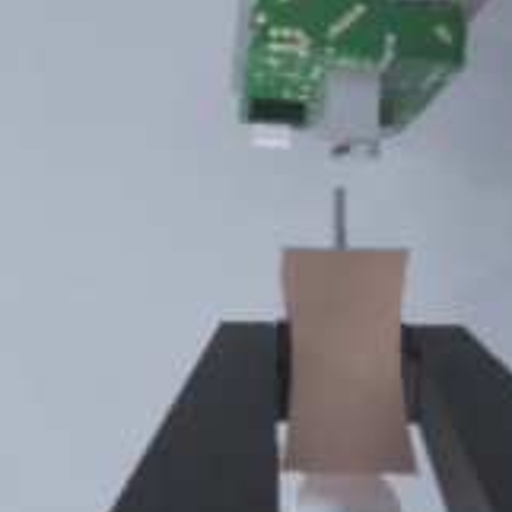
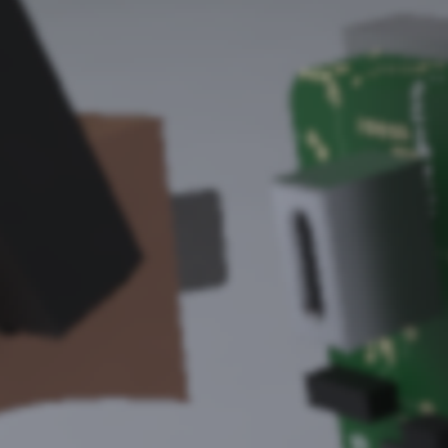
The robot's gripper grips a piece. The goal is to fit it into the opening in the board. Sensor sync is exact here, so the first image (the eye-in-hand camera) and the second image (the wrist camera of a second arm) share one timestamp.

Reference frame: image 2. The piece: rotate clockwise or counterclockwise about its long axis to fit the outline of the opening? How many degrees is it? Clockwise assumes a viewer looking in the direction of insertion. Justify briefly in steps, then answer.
Across its tip, its midline runs from (215, 191) to (224, 283)
Matched to the opening, that would run from (217, 191) to (222, 282)
So it's rolled about 4° counterclockwise
Answer: Clockwise, 4 degrees
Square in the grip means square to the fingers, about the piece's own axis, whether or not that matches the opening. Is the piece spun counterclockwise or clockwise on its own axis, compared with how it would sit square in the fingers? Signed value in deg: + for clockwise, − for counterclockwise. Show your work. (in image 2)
Across its tip, its midline runs from (215, 191) to (224, 283)
Square in the fingers, that would run from (215, 191) to (224, 283)
So it's rolled about 0°
Answer: 0
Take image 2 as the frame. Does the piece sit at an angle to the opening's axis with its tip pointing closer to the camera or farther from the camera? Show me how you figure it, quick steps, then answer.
If it were straight, the piece would be seen about 59° from end-on
It's seen about 54° from end-on
Its rear end leans 59 - 54 = 5° closer to the camera, so its tip points farther from the camera
Answer: Farther
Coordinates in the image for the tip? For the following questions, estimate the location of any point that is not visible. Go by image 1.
(337, 195)
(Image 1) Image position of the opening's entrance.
(343, 151)
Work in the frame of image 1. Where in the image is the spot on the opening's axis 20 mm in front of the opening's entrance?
(338, 275)
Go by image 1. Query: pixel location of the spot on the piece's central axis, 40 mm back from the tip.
(342, 467)
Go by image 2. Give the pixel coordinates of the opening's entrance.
(306, 266)
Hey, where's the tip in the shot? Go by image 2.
(220, 237)
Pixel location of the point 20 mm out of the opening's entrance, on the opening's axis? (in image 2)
(122, 328)
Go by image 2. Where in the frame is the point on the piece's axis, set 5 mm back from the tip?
(174, 244)
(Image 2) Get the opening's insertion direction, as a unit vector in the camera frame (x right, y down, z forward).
[0.69, -0.33, 0.65]
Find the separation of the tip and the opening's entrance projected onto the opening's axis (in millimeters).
7.9 mm
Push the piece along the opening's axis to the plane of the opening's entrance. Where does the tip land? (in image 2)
(290, 215)
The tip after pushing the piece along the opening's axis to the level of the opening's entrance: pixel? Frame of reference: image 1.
(340, 145)
